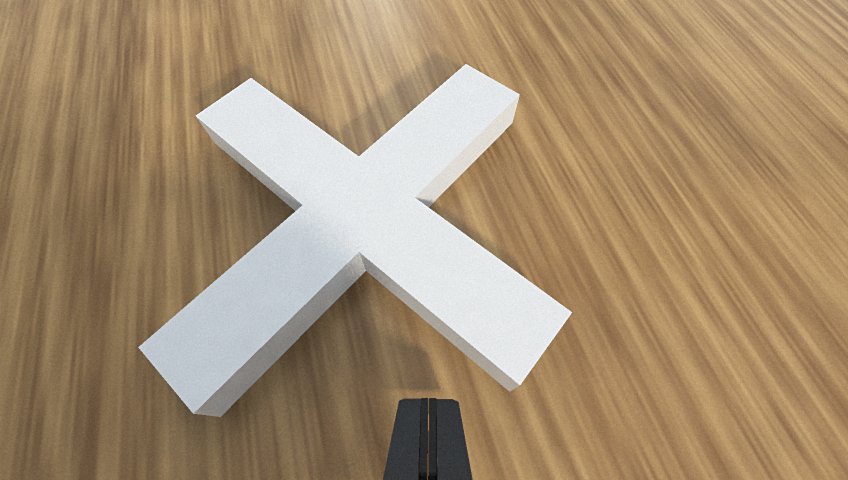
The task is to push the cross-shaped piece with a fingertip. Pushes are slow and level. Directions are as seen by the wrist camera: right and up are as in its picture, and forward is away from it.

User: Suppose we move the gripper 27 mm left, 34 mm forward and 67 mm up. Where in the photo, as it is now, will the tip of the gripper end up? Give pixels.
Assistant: (355, 190)

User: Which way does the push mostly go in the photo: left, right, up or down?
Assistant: up

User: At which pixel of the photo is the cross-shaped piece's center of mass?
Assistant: (362, 213)

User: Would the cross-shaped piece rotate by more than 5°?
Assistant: No
